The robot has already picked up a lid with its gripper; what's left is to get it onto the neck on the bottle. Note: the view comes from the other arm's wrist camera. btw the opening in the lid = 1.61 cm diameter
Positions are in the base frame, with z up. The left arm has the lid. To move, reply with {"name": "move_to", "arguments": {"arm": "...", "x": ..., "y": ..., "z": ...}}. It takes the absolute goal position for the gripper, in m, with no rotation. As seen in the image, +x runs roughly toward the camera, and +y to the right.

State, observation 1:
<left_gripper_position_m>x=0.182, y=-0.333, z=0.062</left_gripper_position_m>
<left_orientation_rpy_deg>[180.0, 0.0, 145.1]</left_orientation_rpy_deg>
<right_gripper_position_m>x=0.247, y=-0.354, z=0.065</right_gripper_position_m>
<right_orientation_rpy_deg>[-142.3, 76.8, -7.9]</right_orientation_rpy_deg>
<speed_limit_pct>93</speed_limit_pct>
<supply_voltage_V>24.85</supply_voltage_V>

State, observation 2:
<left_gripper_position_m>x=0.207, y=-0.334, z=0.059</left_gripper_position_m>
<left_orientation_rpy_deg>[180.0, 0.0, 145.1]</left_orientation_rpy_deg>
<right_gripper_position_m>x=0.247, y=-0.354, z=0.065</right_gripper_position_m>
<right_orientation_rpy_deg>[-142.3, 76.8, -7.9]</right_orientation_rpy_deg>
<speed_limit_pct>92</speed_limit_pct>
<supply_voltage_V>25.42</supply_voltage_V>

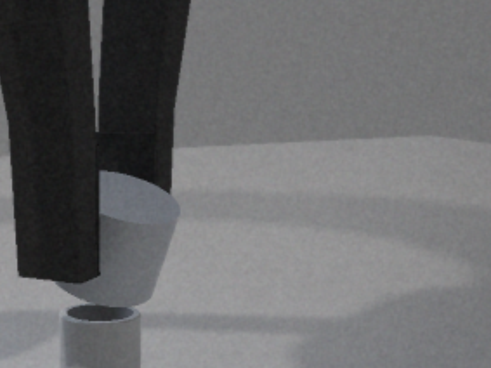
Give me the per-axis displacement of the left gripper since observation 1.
x=0.025, y=-0.001, z=-0.003

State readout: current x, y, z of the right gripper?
x=0.247, y=-0.354, z=0.065
